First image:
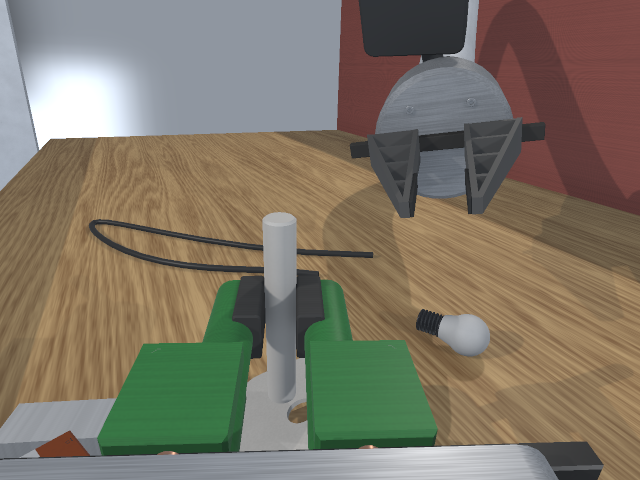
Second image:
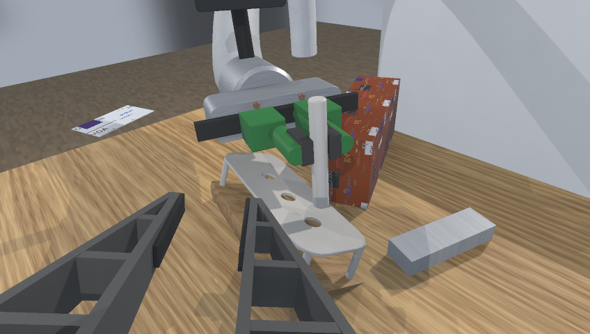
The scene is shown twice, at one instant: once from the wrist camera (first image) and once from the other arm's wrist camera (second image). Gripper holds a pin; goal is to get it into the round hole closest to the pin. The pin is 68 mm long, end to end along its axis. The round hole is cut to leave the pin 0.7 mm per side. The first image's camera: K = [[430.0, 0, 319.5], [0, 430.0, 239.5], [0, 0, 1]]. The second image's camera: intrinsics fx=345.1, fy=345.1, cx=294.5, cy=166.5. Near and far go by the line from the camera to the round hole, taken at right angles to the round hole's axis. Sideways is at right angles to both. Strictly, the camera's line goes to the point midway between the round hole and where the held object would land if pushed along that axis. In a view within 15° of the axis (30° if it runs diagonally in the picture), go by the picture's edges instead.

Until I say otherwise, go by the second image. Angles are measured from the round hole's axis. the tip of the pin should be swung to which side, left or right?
left
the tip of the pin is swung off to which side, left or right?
right
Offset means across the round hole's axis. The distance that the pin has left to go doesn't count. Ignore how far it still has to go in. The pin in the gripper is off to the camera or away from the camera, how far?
Away from the camera, 3.4 mm.
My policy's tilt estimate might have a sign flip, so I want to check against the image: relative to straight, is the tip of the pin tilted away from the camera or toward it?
The tip is tilted away from the camera.
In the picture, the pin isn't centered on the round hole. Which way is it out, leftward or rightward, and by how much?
Rightward, 1.7 mm
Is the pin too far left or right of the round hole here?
right
